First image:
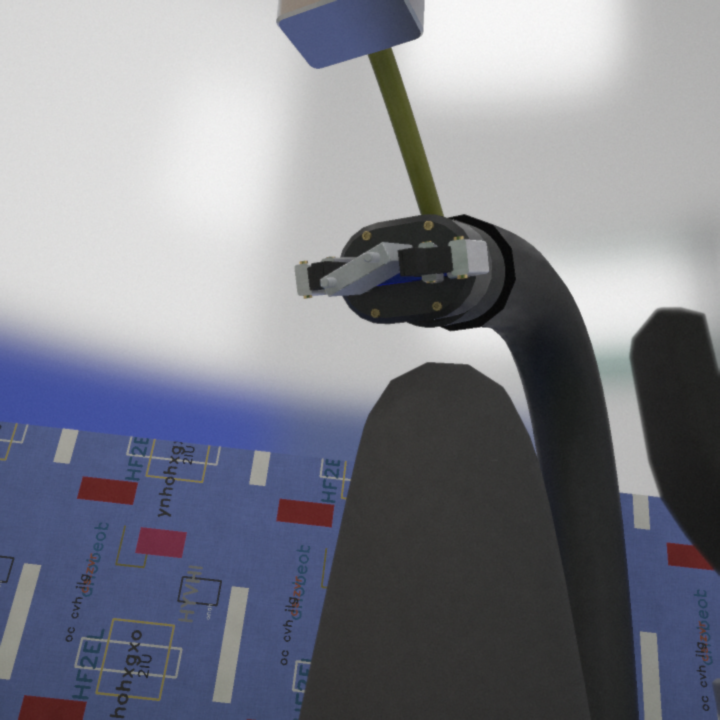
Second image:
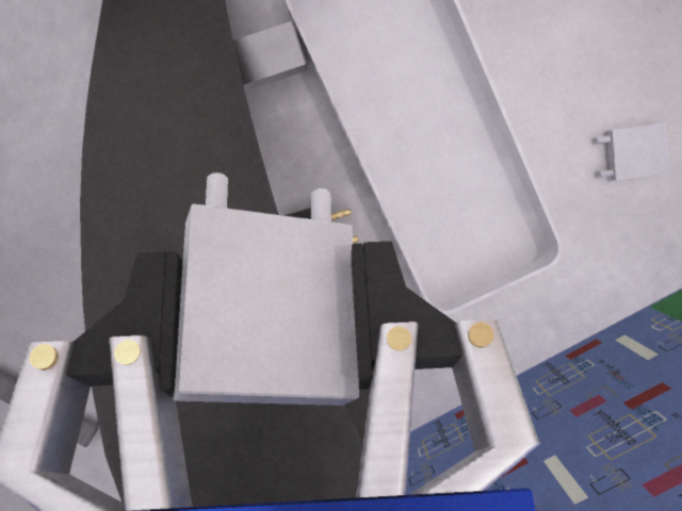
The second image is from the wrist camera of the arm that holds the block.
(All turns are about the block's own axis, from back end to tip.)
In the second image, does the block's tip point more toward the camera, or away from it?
away
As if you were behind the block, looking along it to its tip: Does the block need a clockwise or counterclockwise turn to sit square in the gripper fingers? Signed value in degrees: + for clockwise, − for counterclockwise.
-20.4
